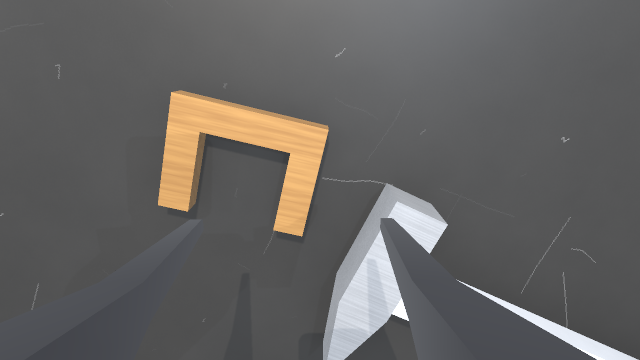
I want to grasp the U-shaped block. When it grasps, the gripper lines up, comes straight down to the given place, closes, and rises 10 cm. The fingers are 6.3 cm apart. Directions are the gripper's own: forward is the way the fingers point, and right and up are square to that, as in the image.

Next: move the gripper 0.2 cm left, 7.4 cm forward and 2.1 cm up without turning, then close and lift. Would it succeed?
No

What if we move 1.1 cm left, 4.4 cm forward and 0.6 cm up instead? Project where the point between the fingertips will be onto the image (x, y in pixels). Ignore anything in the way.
(273, 172)

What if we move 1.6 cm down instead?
(293, 263)

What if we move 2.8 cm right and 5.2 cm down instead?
(366, 344)
